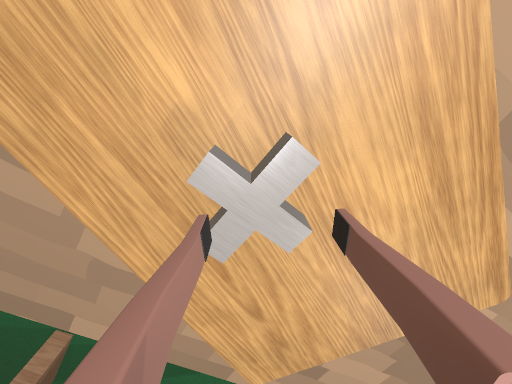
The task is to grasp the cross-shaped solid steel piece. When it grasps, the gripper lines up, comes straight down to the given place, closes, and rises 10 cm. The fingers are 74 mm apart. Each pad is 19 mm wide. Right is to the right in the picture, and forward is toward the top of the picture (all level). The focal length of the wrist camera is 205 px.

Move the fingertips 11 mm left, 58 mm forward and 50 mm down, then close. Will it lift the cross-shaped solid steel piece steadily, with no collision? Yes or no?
No

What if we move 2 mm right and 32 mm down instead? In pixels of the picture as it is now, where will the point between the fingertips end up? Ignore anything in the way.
[270, 202]

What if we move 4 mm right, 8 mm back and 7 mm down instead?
[276, 230]

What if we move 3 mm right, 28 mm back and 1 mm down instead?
[275, 260]

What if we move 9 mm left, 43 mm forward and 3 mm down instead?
[257, 153]

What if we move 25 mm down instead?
[268, 206]

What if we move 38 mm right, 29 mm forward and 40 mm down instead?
[320, 161]

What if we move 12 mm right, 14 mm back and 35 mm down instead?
[281, 217]

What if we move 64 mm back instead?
[269, 302]
